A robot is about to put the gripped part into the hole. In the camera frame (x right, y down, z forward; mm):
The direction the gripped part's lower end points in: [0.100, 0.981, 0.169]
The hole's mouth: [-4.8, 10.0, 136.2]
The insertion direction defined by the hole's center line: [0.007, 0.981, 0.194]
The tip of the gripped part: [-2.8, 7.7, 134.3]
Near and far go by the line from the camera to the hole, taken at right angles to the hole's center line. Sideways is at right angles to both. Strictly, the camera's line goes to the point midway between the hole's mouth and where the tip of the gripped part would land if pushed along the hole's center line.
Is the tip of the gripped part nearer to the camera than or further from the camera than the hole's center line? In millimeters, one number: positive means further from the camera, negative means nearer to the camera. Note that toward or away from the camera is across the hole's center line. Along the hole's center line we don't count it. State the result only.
-2
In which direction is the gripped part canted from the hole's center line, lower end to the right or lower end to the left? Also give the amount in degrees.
Right, 5°
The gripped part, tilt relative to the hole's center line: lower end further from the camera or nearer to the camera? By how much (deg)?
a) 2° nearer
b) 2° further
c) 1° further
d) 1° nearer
a
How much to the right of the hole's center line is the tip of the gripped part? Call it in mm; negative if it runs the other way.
2
